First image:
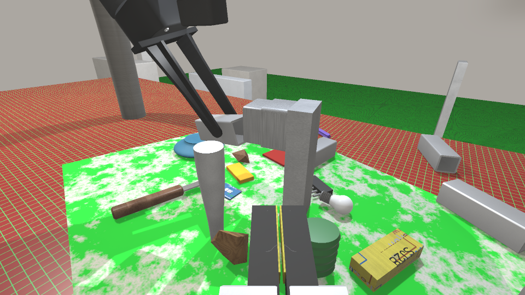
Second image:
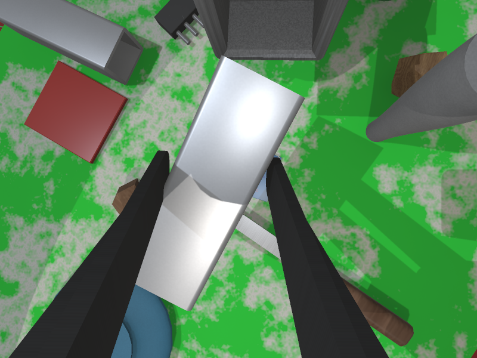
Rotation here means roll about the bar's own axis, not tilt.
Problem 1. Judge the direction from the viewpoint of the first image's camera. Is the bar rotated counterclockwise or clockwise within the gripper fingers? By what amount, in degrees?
Clockwise, 11 degrees
